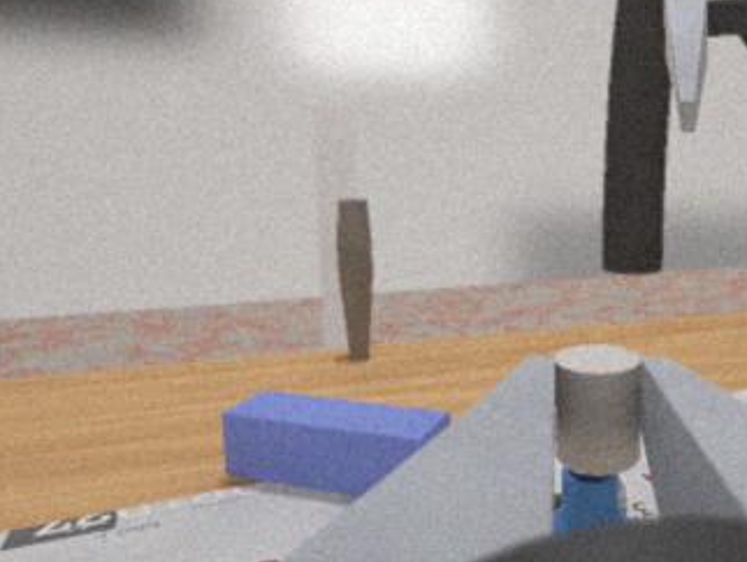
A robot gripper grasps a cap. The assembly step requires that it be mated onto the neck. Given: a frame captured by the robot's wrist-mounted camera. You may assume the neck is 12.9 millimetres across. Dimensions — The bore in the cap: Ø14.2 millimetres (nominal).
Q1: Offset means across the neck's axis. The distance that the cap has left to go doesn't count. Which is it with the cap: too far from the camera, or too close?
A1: Too close to the camera, 7.5 mm.

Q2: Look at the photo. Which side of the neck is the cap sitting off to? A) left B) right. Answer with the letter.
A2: B

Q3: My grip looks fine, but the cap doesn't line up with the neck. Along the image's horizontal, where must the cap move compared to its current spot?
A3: To the left of it.

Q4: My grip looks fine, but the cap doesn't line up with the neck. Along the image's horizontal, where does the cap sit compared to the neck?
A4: To the right of it.
